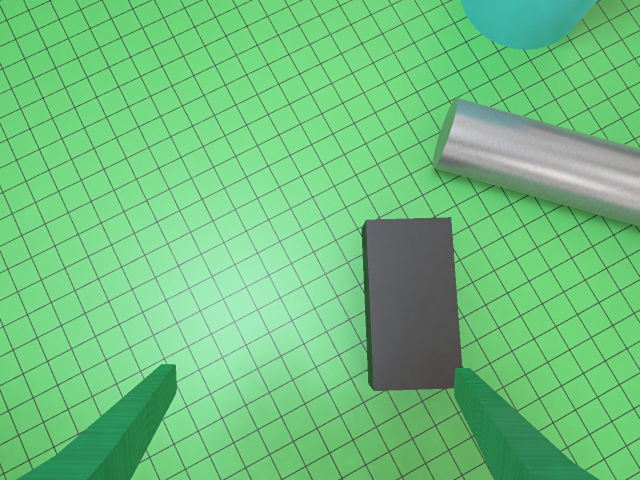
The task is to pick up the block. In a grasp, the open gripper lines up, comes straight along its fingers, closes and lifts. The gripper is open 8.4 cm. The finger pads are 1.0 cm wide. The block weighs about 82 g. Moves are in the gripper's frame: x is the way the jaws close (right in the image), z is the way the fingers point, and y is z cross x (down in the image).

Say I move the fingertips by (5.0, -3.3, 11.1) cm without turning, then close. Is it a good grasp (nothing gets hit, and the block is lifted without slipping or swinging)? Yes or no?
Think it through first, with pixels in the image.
Open fingertips: (332, 217) and (497, 219)
Their height above the table: 2.1 cm
Way in: clear.
The fingers overlap it by 0.7 cm from their tips.
Width at the pads: 4.2 cm
Once gripped, the pads press on it head-on.
Weight: about 82 g
Center of mass: (408, 302)
The pads can hold that.
Answer: Yes

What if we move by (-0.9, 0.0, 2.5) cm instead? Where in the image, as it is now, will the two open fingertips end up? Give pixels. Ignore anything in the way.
(171, 344) and (411, 347)

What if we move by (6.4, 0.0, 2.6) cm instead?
(379, 346) and (616, 349)

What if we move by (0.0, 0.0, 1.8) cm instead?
(191, 352) and (440, 355)
